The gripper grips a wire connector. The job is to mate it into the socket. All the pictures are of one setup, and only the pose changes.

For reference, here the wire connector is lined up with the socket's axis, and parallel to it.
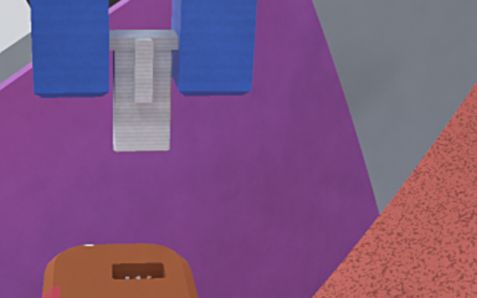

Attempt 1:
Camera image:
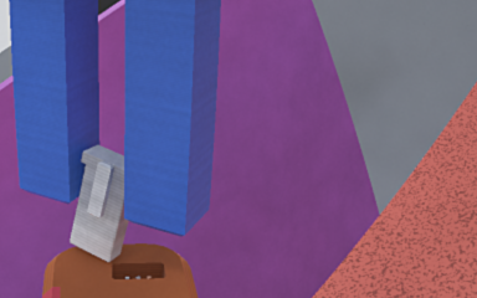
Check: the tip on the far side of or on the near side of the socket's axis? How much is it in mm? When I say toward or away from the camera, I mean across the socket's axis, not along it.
5.8 mm to the far side

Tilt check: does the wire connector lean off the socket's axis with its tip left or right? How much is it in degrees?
11.8° left

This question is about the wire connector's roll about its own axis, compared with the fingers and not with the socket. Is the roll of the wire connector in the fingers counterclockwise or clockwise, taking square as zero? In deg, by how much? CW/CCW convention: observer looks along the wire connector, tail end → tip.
0.5° counterclockwise

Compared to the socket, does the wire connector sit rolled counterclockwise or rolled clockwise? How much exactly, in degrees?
32.8° clockwise

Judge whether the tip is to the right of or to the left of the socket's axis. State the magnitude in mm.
8.0 mm left

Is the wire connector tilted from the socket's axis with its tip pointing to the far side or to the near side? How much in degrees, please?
0.0°

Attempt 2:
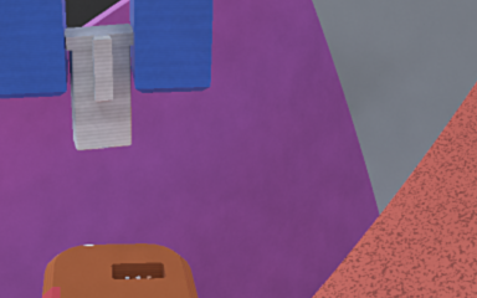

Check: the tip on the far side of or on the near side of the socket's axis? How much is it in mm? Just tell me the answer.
0.6 mm to the near side

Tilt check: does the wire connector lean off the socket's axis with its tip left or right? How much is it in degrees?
1.2° right

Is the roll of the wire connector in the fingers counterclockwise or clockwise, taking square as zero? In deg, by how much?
8.1° counterclockwise

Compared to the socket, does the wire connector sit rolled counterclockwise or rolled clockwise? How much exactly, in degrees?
8.1° counterclockwise

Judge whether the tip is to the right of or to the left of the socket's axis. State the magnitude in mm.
6.3 mm left

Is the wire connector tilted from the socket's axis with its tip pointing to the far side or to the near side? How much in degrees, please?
3.7° to the far side

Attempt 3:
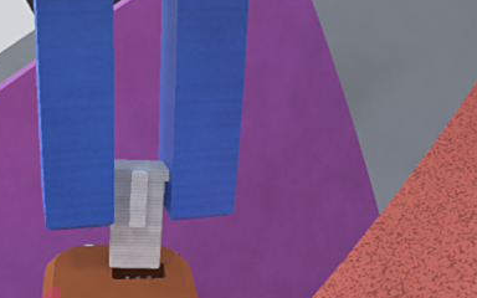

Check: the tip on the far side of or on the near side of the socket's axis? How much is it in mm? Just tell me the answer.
1.1 mm to the far side

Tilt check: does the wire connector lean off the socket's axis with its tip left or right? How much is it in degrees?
1.7° left

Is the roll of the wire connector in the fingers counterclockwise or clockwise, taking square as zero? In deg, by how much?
8.4° clockwise

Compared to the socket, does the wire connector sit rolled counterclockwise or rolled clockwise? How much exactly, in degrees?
1.5° clockwise

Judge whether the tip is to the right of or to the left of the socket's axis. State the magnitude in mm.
0.9 mm left

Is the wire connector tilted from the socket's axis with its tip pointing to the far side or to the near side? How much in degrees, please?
6.3° to the near side

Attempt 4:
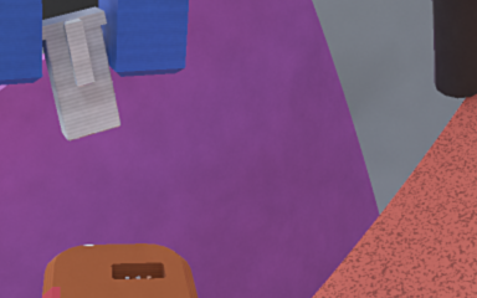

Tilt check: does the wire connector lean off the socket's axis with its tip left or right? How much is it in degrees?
10.4° right

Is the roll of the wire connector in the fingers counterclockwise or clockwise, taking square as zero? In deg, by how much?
0.3° clockwise

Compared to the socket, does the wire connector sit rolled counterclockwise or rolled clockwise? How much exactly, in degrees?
15.0° counterclockwise

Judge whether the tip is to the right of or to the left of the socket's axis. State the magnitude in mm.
8.0 mm left

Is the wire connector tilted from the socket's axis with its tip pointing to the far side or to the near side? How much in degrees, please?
0.5° to the far side

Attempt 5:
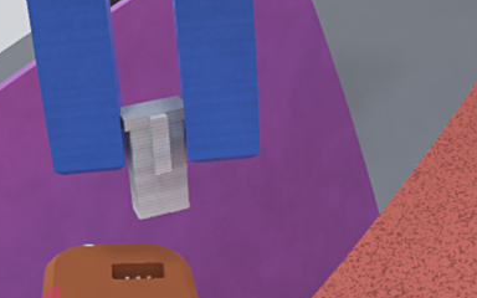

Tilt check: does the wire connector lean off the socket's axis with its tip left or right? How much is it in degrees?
6.1° right

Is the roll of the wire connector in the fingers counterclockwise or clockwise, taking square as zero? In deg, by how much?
15.8° counterclockwise

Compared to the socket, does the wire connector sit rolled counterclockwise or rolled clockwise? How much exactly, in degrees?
11.7° counterclockwise

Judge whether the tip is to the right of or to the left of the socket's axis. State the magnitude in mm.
3.7 mm right

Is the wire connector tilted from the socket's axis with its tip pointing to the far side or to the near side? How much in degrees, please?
4.4° to the far side
